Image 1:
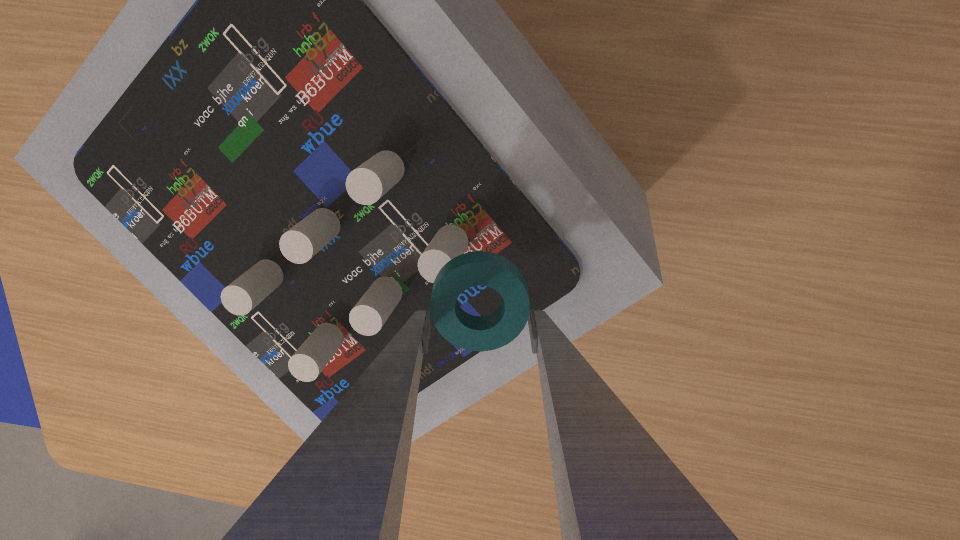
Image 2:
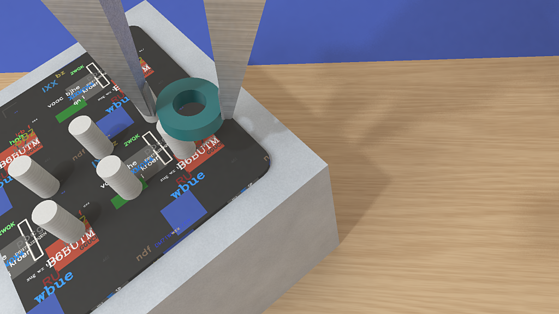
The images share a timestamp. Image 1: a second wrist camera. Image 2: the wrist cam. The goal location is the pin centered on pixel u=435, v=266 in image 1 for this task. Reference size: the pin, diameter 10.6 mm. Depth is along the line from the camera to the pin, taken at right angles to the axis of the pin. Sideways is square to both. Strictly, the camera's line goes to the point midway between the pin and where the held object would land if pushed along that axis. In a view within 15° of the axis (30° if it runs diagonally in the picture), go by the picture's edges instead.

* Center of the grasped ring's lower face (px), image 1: (479, 295)
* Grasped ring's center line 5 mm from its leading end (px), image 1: (479, 303)
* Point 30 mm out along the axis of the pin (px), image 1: (404, 316)
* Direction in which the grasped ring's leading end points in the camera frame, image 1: [0.00, -0.40, 0.92]
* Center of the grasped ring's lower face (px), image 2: (192, 115)
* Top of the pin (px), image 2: (168, 123)
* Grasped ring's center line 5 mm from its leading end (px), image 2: (190, 107)
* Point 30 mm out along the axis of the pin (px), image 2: (137, 76)
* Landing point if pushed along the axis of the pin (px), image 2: (199, 127)
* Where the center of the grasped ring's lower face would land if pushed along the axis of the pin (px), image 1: (485, 281)

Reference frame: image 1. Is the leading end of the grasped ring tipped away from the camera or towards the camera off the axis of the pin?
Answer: Away

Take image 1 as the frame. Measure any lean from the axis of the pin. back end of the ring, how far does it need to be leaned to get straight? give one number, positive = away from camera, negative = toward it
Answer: +5°

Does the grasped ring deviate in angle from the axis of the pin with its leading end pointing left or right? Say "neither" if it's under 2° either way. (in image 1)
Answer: Left

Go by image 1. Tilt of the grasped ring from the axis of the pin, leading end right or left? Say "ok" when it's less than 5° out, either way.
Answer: Left
